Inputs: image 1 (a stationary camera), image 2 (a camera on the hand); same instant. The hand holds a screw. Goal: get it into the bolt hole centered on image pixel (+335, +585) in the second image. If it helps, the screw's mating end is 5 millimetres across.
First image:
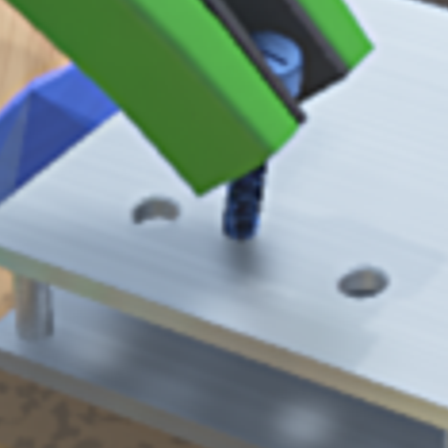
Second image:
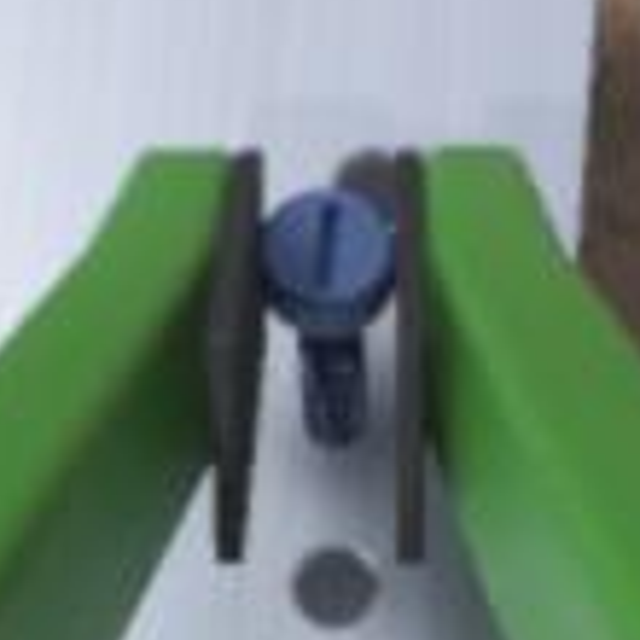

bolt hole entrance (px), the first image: x=154, y=210
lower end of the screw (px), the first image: x=239, y=229
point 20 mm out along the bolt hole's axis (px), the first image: x=144, y=79
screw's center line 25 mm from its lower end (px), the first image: x=262, y=75
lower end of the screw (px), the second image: x=335, y=422
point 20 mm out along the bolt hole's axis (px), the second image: x=323, y=536
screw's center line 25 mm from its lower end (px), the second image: x=327, y=270
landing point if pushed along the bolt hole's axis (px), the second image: x=335, y=424
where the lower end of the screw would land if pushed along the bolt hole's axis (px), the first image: x=239, y=233
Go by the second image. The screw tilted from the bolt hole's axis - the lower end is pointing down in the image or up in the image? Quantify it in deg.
down, 11°
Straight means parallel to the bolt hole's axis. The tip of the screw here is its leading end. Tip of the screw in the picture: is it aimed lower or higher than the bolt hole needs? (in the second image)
lower
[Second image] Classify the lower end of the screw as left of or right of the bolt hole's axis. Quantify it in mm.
0 mm
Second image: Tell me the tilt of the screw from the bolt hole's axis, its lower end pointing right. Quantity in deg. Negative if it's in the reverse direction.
-1
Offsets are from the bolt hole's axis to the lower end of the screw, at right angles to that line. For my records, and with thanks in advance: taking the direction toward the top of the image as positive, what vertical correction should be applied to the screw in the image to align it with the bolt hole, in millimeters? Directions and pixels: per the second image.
-13 mm
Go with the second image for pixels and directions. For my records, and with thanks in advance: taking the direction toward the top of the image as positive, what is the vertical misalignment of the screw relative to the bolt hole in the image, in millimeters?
+13 mm
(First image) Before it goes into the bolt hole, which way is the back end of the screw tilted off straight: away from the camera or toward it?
The back end is tilted 7° toward the camera.
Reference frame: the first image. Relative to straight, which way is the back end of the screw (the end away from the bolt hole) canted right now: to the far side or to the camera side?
Camera side
